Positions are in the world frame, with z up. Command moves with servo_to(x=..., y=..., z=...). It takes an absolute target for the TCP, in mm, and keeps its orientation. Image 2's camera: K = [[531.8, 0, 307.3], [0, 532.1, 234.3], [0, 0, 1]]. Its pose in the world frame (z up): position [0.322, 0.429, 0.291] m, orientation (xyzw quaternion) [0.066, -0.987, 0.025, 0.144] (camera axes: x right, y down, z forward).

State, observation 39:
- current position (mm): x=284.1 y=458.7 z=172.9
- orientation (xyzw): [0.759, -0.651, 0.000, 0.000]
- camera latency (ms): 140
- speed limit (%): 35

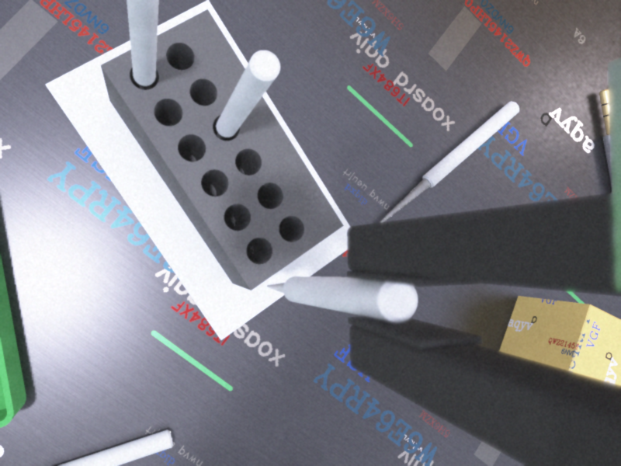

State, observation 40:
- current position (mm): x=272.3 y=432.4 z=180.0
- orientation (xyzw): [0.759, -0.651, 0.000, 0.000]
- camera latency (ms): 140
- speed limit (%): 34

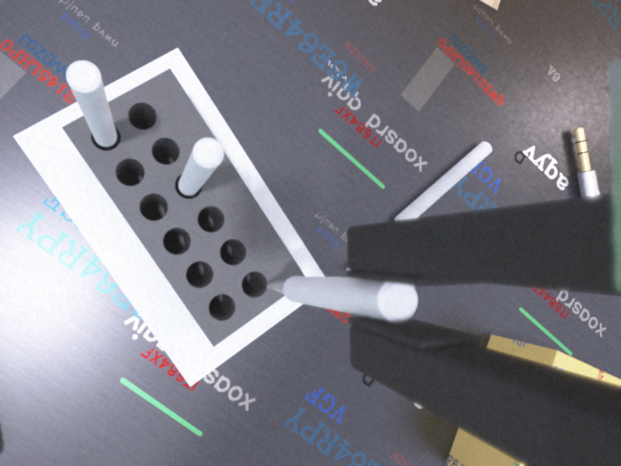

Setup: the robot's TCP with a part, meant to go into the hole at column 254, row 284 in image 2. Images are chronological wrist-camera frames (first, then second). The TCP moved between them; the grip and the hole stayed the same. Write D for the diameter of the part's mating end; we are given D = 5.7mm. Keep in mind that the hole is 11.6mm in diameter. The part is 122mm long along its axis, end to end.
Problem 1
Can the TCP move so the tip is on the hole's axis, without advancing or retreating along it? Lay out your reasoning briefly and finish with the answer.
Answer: Now at x=272.3 y=432.4 z=180.0
Move by x=2.8 y=0.5 z=0.0
x: 272.3 + 2.8 = 275.1
y: 432.4 + 0.5 = 432.9
z: 180.0 + 0.0 = 180.0
Final answer: servo_to(x=275.1, y=432.9, z=180.0)
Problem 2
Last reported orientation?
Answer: [0.759, -0.651, 0.000, 0.000]
